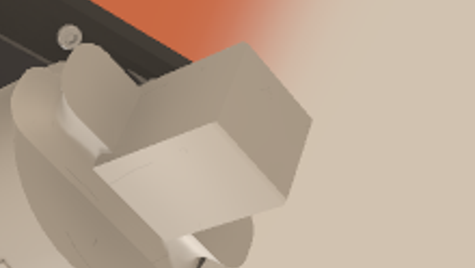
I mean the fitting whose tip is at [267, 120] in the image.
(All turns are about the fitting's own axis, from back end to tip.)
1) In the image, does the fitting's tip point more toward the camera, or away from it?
toward
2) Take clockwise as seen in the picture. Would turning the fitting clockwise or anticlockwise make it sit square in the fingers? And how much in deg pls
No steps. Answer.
anticlockwise, 17.0°
